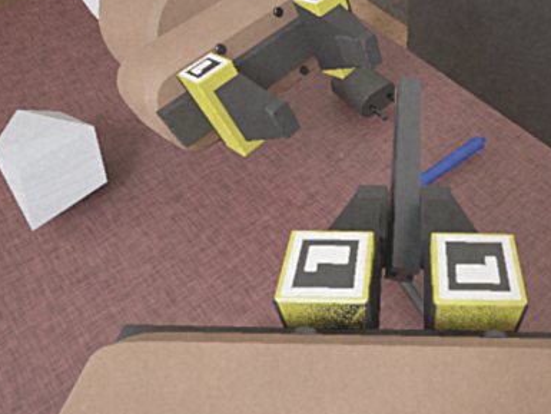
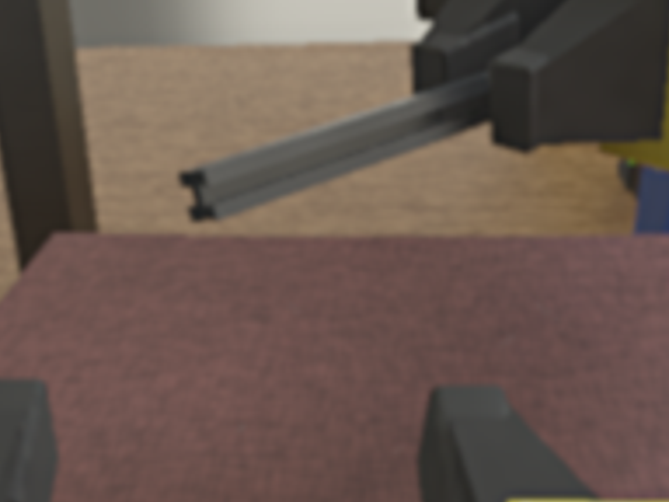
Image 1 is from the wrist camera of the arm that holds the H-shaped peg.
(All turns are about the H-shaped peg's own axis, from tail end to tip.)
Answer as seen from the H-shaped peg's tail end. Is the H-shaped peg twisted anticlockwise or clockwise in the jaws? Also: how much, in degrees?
clockwise, 18 degrees

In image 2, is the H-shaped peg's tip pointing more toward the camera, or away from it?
toward
